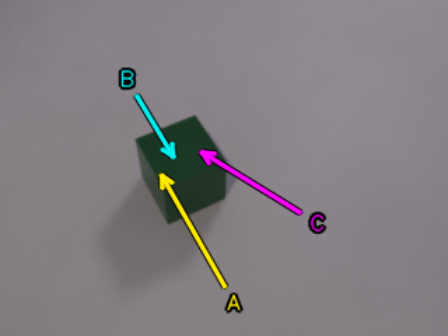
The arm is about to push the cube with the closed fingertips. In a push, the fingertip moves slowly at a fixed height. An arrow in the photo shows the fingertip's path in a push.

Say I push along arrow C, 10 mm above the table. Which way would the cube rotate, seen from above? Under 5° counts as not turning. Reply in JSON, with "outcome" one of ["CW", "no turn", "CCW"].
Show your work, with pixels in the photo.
The push goes from (299, 212) to (202, 152).
In the photo, it goes mostly left.
The center of mass is at (181, 169). Projected to the push's height, it's at (182, 173).
The push's line passes above the center of mass.
Pushing left, above the center of mass, turns it counterclockwise.
Answer: {"outcome": "CCW"}
